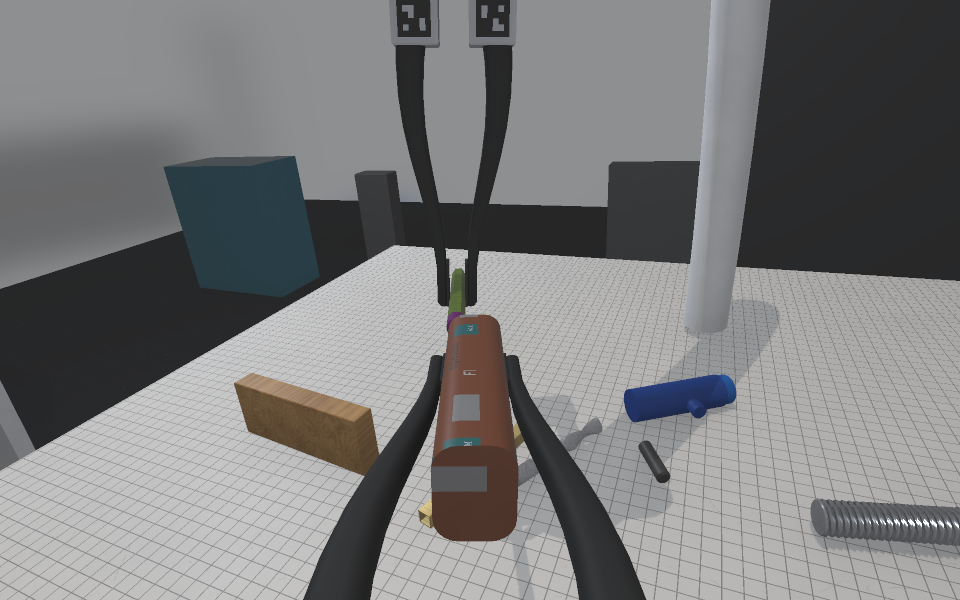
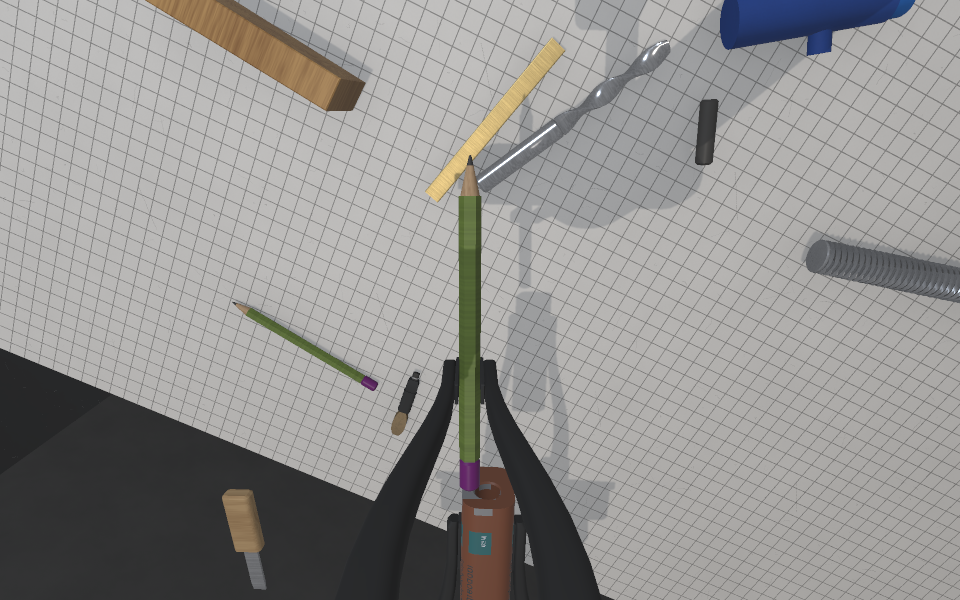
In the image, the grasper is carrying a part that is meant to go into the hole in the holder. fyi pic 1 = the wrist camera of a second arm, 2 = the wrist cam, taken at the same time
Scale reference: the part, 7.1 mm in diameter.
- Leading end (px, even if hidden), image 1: [456, 328]
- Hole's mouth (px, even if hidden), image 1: [474, 340]
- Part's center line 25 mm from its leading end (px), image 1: [456, 310]
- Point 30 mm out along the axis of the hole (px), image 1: [474, 312]
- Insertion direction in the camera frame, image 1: [0.00, 0.32, -0.95]
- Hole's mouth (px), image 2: [487, 490]
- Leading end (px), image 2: [469, 487]
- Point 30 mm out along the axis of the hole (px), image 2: [490, 414]
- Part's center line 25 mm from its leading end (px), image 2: [469, 420]
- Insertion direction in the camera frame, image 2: [-0.02, 0.96, 0.27]
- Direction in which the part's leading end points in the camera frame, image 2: [0.00, 0.98, 0.21]
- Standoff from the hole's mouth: 3.5 mm
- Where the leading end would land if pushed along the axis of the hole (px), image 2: [469, 496]
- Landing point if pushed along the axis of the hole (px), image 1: [455, 332]
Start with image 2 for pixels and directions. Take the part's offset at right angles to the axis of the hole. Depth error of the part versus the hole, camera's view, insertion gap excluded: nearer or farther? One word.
nearer
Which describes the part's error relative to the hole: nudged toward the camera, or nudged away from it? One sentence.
It's nudged toward the camera.
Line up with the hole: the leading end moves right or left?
Right
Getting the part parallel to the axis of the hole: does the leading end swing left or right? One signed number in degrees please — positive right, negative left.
-1
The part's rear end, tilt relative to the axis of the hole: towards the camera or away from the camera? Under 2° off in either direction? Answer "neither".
Away
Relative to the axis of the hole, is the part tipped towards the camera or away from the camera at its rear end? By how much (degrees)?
Away, 4°
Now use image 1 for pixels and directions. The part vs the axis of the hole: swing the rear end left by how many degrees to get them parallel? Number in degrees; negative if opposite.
-1
